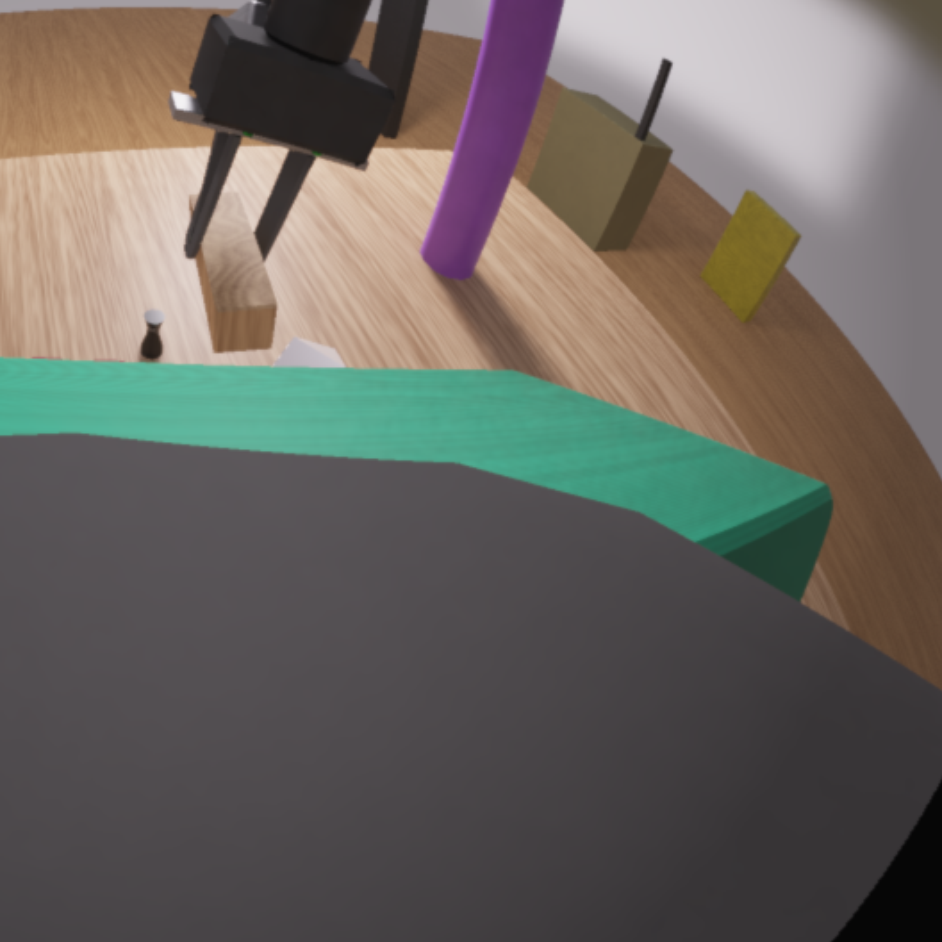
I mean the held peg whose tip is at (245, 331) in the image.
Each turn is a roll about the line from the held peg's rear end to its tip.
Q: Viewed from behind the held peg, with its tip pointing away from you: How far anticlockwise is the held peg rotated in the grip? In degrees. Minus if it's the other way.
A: -18
